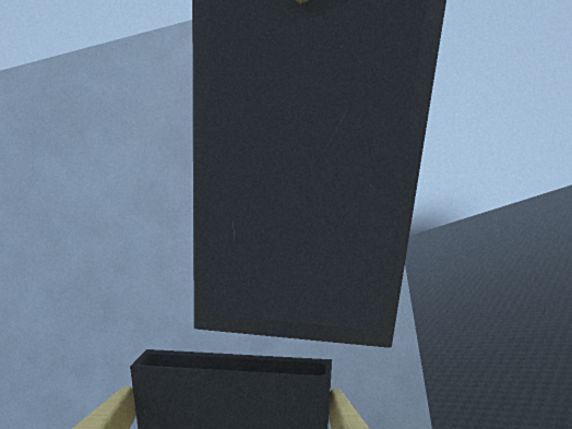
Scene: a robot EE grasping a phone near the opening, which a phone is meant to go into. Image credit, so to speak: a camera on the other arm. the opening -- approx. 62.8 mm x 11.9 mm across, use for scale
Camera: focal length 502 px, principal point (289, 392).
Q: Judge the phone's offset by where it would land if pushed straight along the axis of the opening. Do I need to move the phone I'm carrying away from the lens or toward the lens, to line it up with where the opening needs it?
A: I need to move it away from the lens.
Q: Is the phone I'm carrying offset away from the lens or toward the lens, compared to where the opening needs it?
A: It's offset toward the lens.
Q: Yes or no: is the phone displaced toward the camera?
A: Yes
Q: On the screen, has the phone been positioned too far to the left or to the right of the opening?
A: It has been positioned too far to the right.
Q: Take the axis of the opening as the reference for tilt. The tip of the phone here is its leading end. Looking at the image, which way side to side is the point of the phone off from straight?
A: Left
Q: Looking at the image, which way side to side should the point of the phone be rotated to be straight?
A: Right
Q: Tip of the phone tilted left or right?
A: Left
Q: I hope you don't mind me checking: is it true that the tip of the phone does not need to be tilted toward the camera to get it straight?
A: Yes
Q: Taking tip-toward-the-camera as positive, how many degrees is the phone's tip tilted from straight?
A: 2 degrees
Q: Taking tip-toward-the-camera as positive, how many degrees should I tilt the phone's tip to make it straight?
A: -2 degrees
